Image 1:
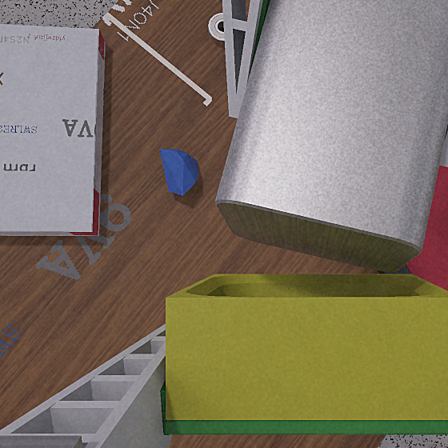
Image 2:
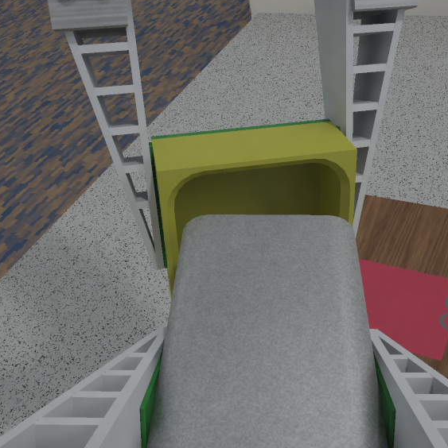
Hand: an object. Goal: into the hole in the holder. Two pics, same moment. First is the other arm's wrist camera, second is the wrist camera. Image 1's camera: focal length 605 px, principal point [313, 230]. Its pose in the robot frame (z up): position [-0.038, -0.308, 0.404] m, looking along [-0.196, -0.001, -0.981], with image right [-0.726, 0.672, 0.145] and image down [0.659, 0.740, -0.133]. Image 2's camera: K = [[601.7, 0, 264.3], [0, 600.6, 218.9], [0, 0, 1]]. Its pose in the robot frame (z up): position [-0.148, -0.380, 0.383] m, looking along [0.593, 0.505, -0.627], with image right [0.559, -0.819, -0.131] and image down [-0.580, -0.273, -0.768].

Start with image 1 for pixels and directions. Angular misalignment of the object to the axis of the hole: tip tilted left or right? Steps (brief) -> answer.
Tip at [315, 241]
50 mm back along its center line: [363, 39]
If it were straight, that would be at [315, 14]
The difference has a component of 50.0 px right
At about 4.38 px/mm, that's 50.0 / 4.38 = 11.4 mm
Its rear end leans asin(11.4 / 50) = 13° that way, so its tip points left
Answer: left
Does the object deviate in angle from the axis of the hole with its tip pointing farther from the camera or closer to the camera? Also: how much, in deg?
closer, 12°
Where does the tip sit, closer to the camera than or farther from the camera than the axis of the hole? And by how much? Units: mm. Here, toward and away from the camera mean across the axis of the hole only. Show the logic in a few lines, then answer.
Image 1: tip at [315, 241], hole at [313, 283]
Image 2: tip at [268, 275], hole at [262, 246]
Let g be the gap along the axis, d the offset away from image 1's camera, and s the offset to the right in image 1
s ≈ 0.5 mm
In image 1 it looks 9.2 mm out along the axis: 1.0 g + 0.09 d = 9.2
In image 2 it looks 7.4 mm out along the axis: 0.56 g + 0.79 d - 0.26 s = 7.4
Solving: g = 8.9 mm, d = 3.2 mm
Answer: farther, 3.2 mm
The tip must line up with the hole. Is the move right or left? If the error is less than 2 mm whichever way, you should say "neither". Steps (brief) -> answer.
Tip at [315, 241], hole at [313, 283]
Gap along the axis ≈ 8.9 mm
Pushed straight in, it lands at [315, 282]
Its miss has a component of 2.1 px right
Scale that way ≈ 4.58 px/mm
Offset = 2.1 / 4.58 = 0.5 mm
Answer: neither
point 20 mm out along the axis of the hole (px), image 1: [313, 190]
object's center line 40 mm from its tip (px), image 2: [267, 412]
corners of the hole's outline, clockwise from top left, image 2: [171, 182], [344, 162], [337, 300], [186, 324]
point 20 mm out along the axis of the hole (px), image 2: [280, 289]
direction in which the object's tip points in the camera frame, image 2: [0.01, -0.65, 0.76]
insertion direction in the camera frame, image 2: [-0.22, -0.48, 0.85]
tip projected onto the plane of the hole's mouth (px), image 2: [261, 257]
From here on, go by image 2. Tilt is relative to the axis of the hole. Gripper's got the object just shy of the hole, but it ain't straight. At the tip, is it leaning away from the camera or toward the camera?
Toward
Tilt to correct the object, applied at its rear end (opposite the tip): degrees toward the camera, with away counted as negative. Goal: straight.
7°
